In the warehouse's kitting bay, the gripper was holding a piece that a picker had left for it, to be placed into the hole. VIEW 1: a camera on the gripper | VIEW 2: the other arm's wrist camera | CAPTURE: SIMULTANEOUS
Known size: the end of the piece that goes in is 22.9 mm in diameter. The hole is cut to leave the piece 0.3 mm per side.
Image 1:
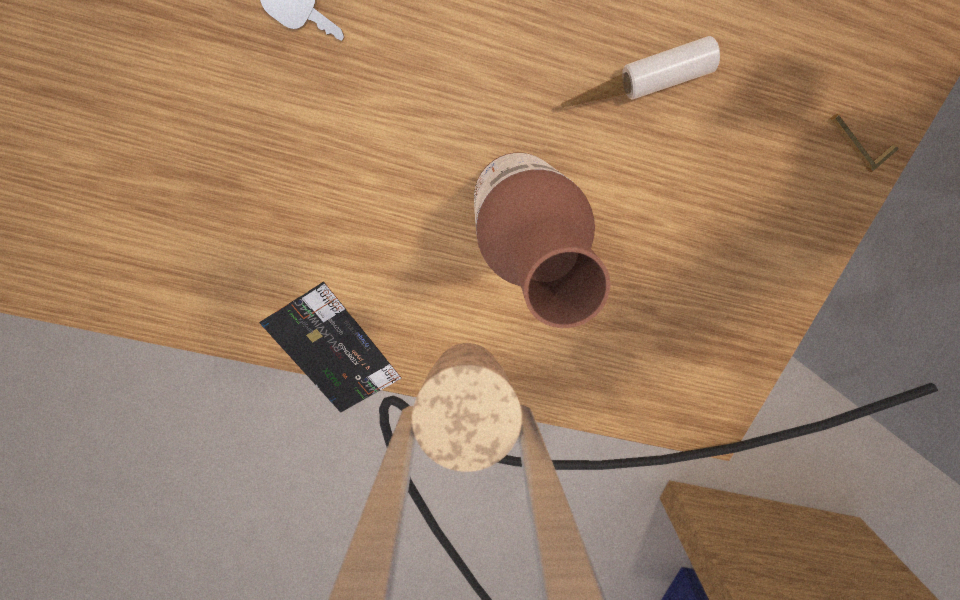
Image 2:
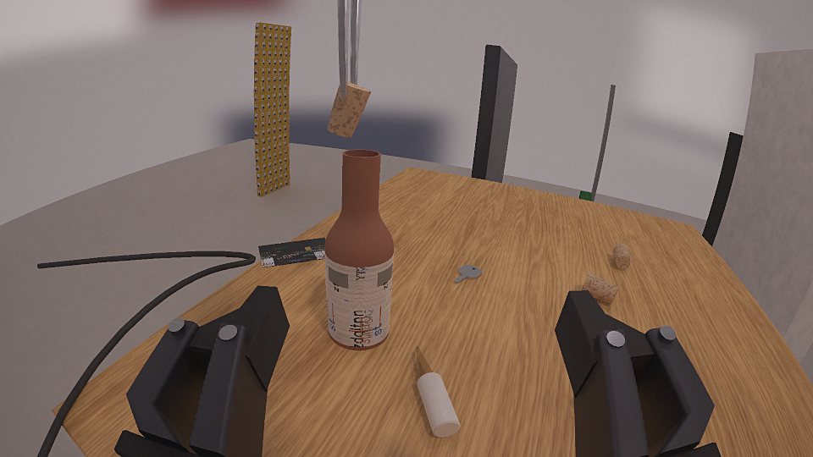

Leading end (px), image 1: [467, 375]
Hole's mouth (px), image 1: [567, 289]
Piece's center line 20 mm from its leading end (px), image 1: [467, 395]
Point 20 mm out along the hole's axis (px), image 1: [582, 317]
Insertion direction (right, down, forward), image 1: [-0.03, -0.39, 0.92]
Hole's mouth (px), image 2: [361, 153]
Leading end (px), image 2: [339, 132]
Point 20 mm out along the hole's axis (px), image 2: [363, 124]
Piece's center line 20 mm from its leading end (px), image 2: [348, 108]
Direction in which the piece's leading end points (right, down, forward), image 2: [-0.36, 0.84, 0.40]
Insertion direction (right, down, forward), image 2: [-0.07, 0.91, 0.40]
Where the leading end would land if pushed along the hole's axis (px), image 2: [339, 143]
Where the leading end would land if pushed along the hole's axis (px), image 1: [467, 361]

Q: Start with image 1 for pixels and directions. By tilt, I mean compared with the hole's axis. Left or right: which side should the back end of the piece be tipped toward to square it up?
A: Left

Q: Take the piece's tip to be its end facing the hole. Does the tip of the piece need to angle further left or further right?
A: Further right

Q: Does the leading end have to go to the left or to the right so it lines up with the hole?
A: Right

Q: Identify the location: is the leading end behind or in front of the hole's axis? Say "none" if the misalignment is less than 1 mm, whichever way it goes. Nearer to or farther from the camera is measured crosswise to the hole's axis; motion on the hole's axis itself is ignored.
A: Behind

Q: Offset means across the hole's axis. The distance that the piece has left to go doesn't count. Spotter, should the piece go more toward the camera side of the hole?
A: Yes

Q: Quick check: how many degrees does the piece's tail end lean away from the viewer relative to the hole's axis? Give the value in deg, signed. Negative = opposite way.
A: -17

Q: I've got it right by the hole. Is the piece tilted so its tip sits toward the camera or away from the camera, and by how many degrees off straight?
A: Tip away from the camera, 17°
